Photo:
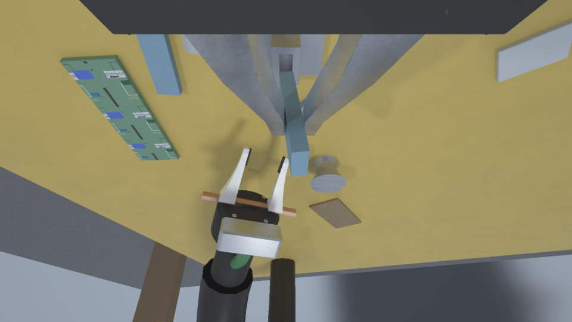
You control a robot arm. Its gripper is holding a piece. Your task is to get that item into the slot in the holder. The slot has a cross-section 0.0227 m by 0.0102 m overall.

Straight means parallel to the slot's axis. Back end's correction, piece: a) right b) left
b
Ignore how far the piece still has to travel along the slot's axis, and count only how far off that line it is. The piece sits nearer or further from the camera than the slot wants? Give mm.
Nearer, 9.9 mm.
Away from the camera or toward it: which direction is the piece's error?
Toward the camera.
